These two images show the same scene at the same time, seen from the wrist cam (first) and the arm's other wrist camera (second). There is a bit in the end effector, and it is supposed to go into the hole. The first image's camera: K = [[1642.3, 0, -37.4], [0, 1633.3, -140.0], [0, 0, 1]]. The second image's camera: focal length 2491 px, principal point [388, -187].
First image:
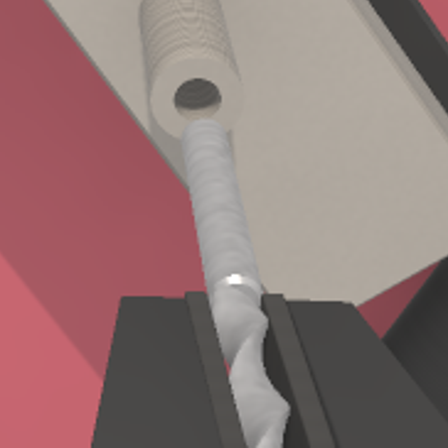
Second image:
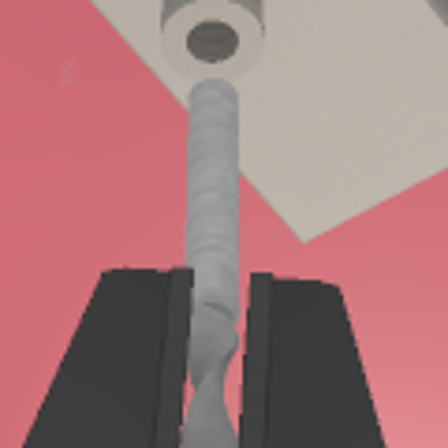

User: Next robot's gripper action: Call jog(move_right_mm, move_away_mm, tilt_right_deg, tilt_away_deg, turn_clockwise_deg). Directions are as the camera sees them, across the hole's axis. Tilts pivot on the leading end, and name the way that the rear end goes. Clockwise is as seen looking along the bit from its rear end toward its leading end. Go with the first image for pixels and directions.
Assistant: jog(0.1, 0.0, 0, 0, 0)
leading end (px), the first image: [203, 137]
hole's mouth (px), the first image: [197, 99]
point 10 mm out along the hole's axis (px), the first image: [209, 159]
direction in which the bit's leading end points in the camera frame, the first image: [0.05, -0.30, 0.95]
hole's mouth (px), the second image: [212, 41]
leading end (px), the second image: [213, 95]
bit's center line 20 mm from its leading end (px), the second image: [211, 291]
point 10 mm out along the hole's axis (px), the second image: [211, 129]
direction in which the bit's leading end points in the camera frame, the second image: [-0.06, -0.52, 0.85]
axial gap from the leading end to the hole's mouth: 6.3 mm
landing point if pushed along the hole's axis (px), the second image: [213, 41]
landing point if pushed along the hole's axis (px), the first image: [196, 100]
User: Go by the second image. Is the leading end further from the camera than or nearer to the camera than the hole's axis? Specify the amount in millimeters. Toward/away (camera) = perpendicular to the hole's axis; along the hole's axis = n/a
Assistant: 0.1 mm nearer
